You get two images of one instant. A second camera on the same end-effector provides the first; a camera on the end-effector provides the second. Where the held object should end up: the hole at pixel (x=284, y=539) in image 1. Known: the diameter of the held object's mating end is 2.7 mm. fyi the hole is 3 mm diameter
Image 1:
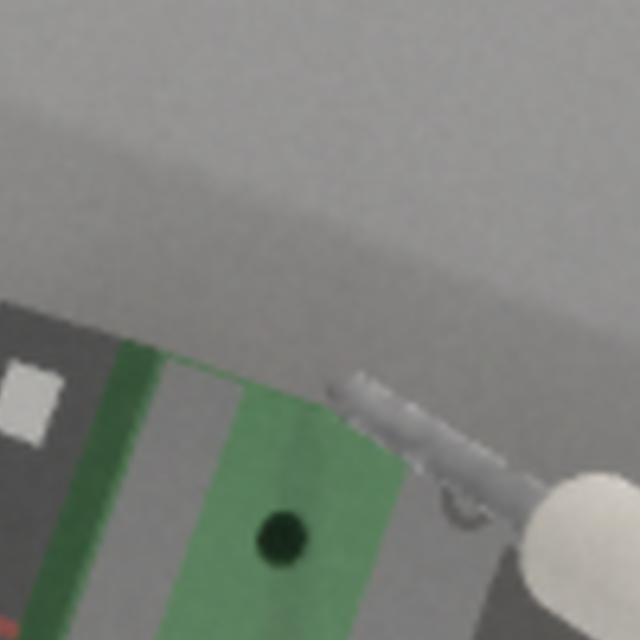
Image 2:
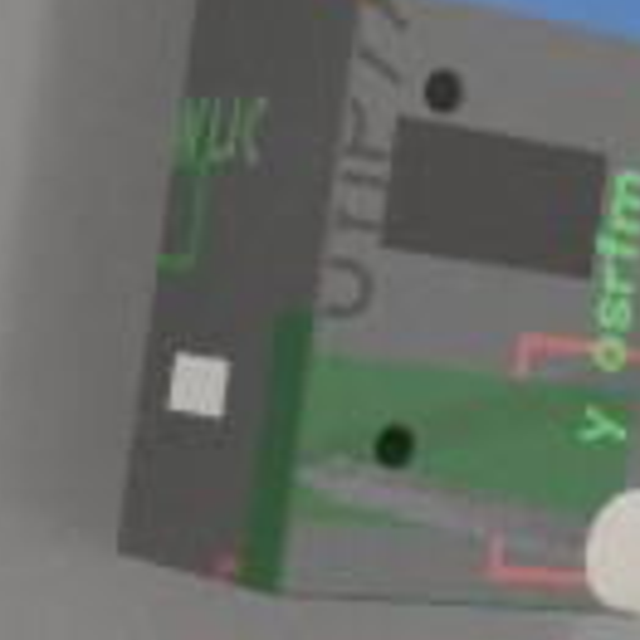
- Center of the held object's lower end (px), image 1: (326, 380)
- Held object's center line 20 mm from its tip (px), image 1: (476, 475)
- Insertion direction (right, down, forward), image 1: [-0.55, -0.09, 0.83]
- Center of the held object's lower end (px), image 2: (294, 470)
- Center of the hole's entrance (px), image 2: (396, 448)
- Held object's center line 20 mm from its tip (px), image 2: (489, 516)
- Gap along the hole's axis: 2 mm
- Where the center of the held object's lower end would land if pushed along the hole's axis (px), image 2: (278, 466)
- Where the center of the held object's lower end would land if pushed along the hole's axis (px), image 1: (308, 375)

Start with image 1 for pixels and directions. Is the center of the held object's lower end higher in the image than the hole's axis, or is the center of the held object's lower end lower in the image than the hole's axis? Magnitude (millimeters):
9 mm higher

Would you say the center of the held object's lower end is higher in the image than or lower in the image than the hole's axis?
Higher

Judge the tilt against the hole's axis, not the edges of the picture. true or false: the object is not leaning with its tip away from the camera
false

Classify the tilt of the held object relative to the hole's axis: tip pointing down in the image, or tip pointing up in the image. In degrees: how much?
7° up

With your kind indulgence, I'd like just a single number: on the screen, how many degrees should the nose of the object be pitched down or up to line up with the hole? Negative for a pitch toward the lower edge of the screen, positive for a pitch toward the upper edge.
-7°
